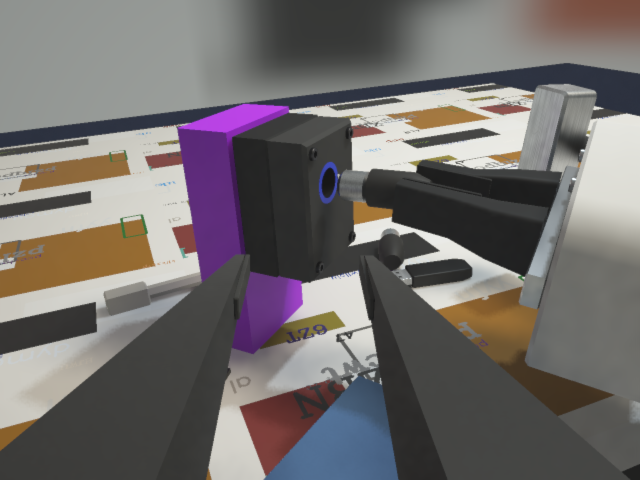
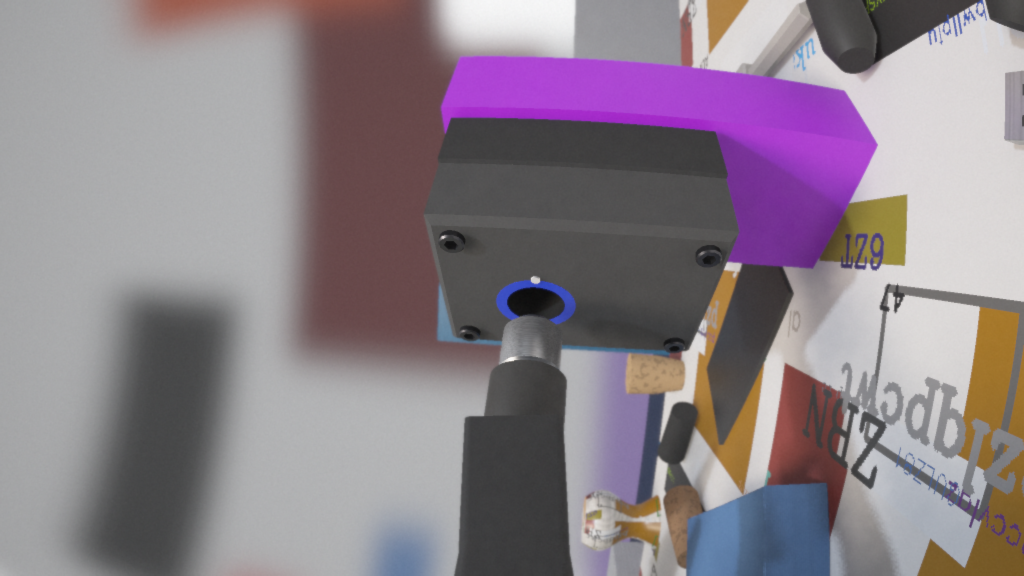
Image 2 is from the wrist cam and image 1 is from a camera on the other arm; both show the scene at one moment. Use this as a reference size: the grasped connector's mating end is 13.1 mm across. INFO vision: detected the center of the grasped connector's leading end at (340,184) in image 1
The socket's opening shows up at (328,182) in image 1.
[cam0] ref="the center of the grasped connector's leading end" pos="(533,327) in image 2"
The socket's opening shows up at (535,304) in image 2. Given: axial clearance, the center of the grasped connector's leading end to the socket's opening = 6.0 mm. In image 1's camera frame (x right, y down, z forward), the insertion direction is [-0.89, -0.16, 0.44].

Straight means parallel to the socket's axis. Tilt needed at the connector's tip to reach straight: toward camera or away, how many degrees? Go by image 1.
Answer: Away, 3°

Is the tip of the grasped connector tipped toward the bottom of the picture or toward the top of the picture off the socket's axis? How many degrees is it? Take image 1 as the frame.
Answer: 1° down
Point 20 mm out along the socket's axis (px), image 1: (370,188)
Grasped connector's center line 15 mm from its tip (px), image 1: (373,187)
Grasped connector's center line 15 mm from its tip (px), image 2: (527,384)
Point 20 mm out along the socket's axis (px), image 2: (528,382)
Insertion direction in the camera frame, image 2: [0.10, -0.80, 0.60]
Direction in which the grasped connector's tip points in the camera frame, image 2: [0.11, -0.76, 0.64]
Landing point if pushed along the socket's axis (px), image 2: (535,305)
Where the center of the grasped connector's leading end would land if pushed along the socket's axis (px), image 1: (328,182)

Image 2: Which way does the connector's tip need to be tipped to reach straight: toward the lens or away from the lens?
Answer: Toward the lens, by 3°.
